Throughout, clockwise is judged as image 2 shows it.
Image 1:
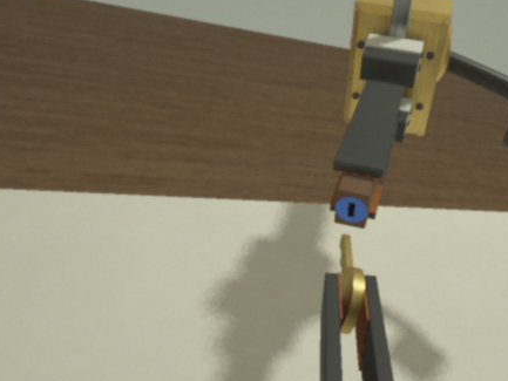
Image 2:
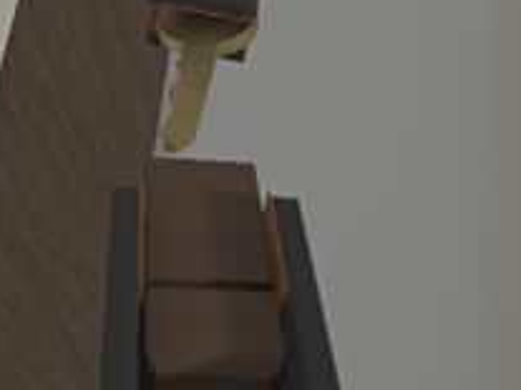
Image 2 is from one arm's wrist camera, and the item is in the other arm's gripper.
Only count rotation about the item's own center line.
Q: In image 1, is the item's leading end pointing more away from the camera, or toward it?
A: away

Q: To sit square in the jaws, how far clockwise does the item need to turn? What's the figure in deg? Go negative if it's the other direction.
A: 12

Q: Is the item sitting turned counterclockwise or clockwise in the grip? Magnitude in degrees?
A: counterclockwise, 12°
